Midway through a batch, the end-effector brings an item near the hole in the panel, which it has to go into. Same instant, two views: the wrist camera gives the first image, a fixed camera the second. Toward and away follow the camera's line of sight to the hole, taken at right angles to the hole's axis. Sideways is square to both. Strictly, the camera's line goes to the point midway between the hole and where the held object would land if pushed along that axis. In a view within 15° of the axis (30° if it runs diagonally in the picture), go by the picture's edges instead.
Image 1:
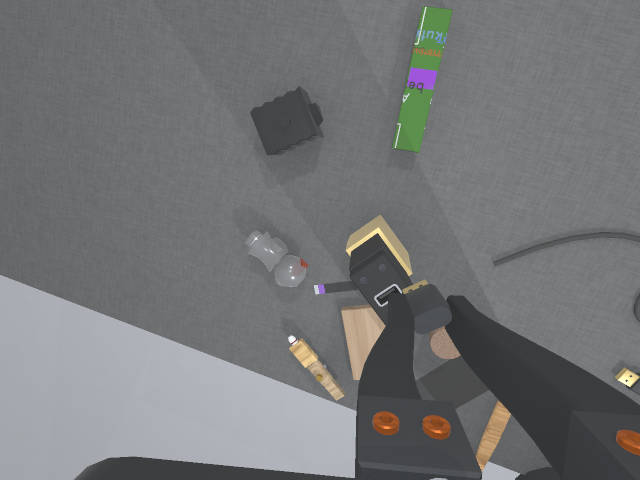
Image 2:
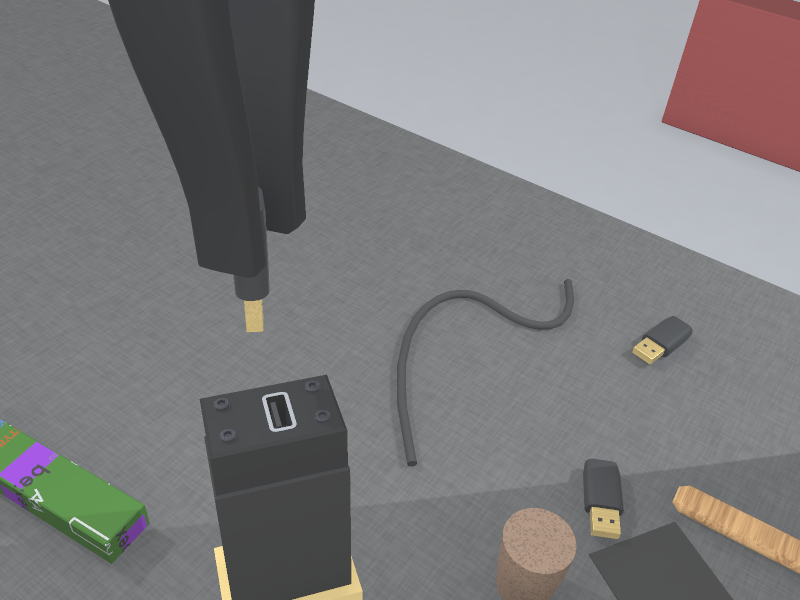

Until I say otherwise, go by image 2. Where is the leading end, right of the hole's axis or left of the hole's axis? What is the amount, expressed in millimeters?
4.1 mm left

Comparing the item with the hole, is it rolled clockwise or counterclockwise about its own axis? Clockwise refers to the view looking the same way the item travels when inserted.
Clockwise

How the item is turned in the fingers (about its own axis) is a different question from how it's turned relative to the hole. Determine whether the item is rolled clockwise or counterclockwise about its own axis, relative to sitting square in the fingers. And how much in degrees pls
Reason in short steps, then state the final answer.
Across its leading end, its midline runs from (246, 319) to (263, 318)
Square in the fingers, that would run from (247, 316) to (262, 320)
So it's rolled about 28° counterclockwise
=> 28 degrees counterclockwise

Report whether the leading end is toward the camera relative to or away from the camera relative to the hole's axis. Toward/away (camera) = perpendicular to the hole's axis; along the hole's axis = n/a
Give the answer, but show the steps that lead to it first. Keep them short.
Image 2: leading end at (255, 318), hole at (279, 411)
Image 1: leading end at (415, 288), hole at (387, 295)
Let g be the gap along the axis, d the offset away from image 2's camera, and s the offset to the right in image 2
s ≈ -4.1 mm
In image 2 it looks 25.6 mm out along the axis: 0.71 g + 0.7 d + 0.01 s = 25.6
In image 1 it looks 13.5 mm across the axis (right is positive): 0.97 d + 0.26 s = 13.5
Solving: g = 21.3 mm, d = 15.0 mm
=> Away
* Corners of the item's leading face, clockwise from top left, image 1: (401, 289), (425, 279), (429, 287), (406, 297)
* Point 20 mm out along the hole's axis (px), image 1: (391, 308)
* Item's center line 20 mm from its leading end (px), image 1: (423, 303)
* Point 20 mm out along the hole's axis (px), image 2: (274, 356)
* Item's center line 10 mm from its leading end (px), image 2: (252, 289)
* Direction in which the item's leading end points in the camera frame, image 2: [-0.05, 0.80, 0.60]
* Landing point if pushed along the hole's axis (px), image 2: (260, 376)
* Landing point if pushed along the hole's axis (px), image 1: (409, 276)
